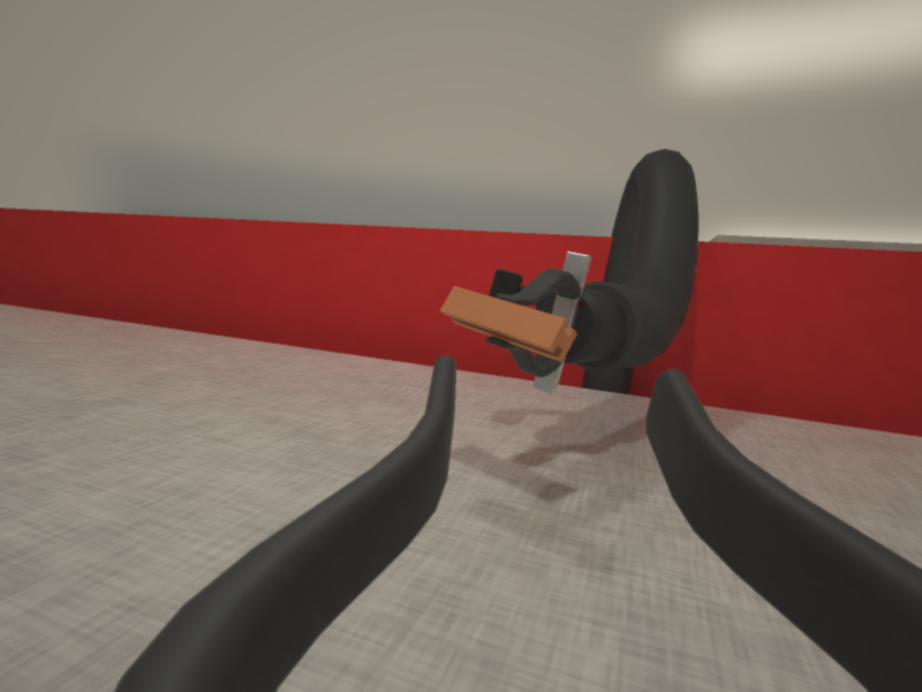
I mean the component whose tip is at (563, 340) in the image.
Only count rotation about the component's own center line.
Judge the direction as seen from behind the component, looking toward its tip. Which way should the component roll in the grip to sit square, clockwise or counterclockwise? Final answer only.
clockwise

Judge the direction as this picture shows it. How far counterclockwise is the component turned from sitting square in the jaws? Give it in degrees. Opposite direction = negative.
-25.2

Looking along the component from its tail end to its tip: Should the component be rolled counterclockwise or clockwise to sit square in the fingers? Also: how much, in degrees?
clockwise, 25.2°

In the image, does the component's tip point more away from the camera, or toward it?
toward

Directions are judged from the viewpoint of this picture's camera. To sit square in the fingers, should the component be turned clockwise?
no
